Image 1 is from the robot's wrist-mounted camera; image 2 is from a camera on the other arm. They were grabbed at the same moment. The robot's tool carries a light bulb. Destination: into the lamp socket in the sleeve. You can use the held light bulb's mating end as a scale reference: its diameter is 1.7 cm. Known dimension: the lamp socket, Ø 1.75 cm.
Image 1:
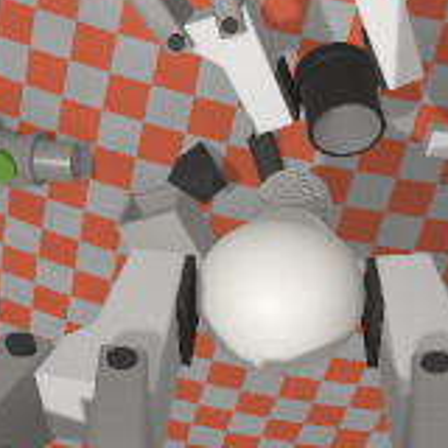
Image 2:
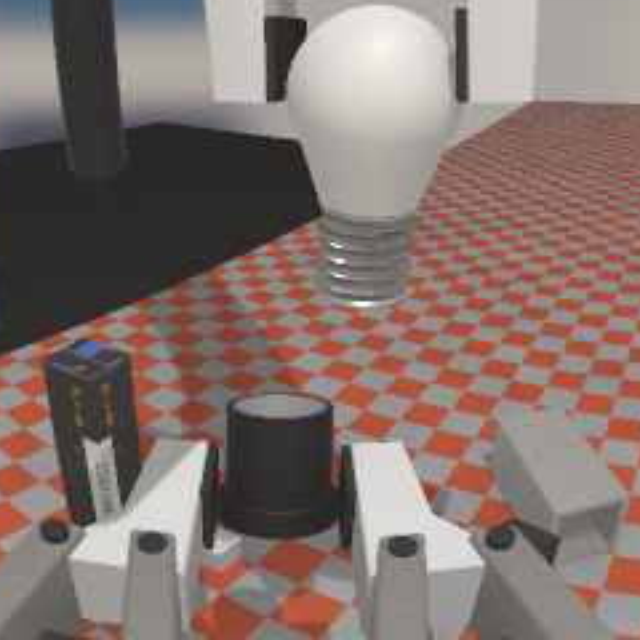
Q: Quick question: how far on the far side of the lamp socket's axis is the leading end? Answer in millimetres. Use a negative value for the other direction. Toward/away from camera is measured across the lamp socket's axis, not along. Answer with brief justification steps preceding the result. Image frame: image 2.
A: Image 2: leading end at [360, 291], lamp socket at [280, 405]
Image 1: leading end at [294, 197], lamp socket at [347, 129]
Let g be the gap along the axis, d the offset away from image 2's camera, and s the offset to the right in image 2
s ≈ 14.3 mm
In image 2 it looks 20.8 mm out along the axis: 0.97 g + 0.26 d - 0.01 s = 20.8
In image 1 it looks 13.3 mm out along the axis: 0.69 g + 0.72 d + 0.08 s = 13.3
Solving: g = 23.0 mm, d = -5.1 mm
Final answer: -5.1

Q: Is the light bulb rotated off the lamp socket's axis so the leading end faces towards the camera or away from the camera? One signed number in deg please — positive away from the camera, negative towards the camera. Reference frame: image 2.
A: 18

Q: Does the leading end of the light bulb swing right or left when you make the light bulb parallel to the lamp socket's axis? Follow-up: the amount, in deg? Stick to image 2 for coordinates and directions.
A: 3° right

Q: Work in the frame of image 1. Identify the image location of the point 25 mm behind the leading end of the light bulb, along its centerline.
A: [285, 260]

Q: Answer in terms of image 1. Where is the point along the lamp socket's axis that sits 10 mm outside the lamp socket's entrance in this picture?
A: [352, 156]

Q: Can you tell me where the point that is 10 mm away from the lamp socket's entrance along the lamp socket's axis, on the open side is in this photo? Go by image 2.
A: [281, 356]

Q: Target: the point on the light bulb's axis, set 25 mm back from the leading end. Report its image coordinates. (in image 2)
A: [371, 158]

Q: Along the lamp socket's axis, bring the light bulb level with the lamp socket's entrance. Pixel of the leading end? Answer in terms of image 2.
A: [358, 412]

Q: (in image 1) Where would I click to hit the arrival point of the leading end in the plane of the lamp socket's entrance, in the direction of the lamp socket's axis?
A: [287, 131]
